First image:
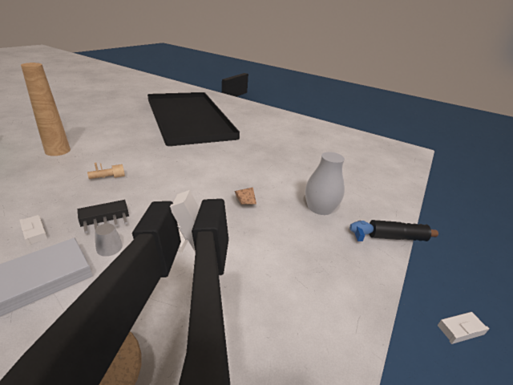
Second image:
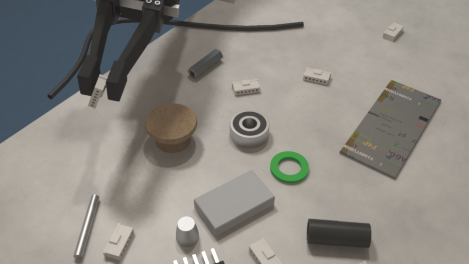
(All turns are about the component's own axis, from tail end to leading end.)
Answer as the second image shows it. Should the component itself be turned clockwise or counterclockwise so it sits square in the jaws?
counterclockwise
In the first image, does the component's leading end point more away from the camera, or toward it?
away
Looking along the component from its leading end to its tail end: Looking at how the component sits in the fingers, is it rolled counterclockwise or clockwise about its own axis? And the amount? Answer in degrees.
18 degrees clockwise
